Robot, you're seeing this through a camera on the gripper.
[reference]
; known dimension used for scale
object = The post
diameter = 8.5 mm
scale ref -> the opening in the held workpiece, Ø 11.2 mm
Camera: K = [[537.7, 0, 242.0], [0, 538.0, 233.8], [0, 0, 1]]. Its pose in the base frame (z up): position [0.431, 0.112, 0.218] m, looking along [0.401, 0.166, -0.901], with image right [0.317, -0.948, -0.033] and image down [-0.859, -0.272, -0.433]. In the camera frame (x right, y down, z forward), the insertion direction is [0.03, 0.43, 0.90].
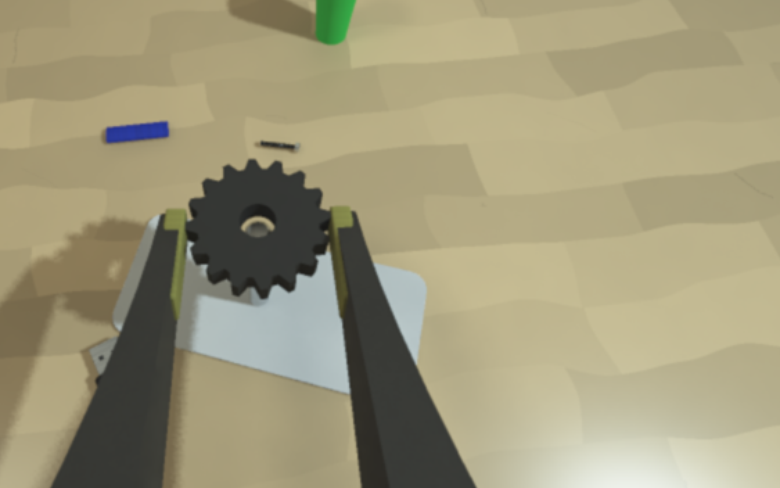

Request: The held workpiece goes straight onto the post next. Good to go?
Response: Yes. It's lined up and straight, so slide it straight on.

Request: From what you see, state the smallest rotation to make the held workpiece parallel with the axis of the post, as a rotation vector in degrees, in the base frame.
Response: [0, 0, 0]

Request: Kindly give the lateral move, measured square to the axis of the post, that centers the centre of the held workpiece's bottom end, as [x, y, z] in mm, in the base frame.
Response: [0.6, 0.2, 0.0]

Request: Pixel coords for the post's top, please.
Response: (257,231)

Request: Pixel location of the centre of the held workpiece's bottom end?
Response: (257,232)

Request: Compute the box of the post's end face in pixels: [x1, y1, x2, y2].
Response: [247, 222, 267, 240]

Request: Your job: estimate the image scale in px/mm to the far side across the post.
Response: 2.9

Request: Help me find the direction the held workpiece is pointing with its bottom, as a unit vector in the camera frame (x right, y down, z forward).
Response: [0.03, 0.43, 0.90]

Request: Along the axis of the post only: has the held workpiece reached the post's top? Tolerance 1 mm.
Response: Yes

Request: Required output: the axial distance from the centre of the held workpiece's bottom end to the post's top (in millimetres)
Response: 0

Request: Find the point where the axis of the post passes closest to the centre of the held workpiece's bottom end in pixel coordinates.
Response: (257,230)

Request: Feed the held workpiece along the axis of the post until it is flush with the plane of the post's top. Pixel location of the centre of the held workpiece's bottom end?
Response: (257,232)
